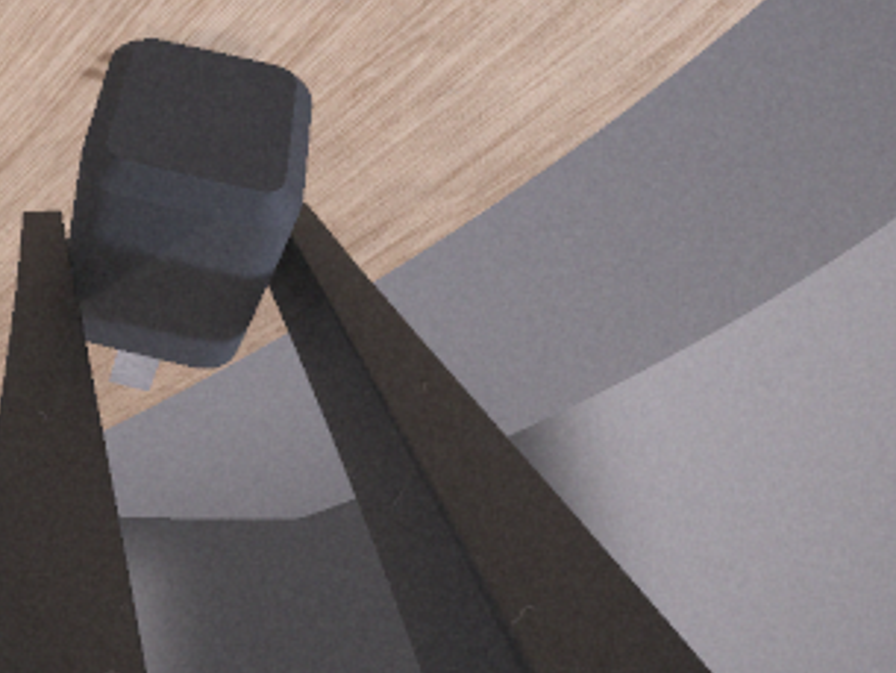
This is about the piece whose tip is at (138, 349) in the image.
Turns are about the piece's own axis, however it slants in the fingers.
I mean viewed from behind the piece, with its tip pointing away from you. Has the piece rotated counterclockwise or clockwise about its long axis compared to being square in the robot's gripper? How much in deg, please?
19° clockwise
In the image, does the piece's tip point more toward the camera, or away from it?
Away
